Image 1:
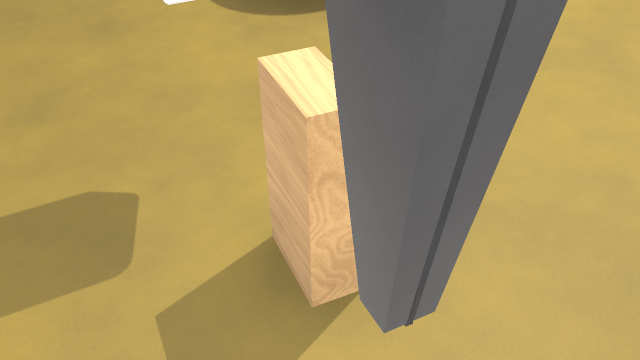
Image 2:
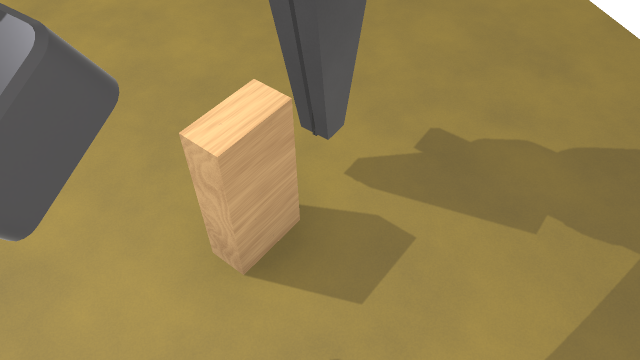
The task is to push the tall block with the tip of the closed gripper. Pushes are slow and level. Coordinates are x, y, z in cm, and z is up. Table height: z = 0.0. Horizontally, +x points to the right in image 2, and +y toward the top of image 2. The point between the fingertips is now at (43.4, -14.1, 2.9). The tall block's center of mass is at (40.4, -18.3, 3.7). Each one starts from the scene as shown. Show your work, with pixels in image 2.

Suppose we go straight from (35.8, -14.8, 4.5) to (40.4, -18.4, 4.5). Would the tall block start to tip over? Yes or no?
Center of mass: (248, 182)
Path: (151, 113) to (247, 173)
The push is 4.5 cm up, and the edge of the base is 1.0 cm past the center of mass.
Tipping takes table friction over about 0.2, and most tables have more.
Answer: Yes

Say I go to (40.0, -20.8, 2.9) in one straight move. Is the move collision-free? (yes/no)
Path of the gripper's tip: (322, 127) to (236, 245)
Height above the table: 2.9 cm to 2.9 cm
After 2.1 cm, a finger hits the tall block at (257, 82).
Answer: no
